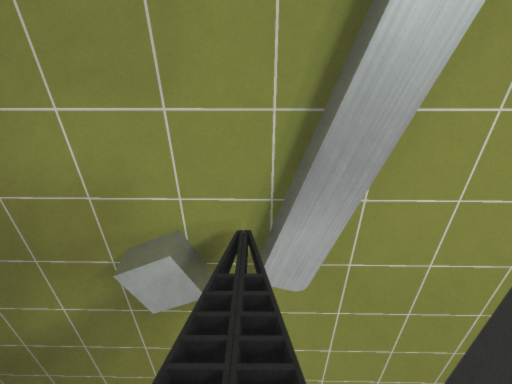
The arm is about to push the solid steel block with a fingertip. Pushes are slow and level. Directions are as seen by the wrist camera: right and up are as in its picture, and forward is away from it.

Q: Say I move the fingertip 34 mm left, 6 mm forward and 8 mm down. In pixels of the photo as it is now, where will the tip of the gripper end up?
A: [170, 252]

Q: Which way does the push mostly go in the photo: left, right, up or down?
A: left

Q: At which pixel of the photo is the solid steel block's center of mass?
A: [165, 272]

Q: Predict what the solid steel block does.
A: It slides, and turns counterclockwise by about 20° (seen from above).
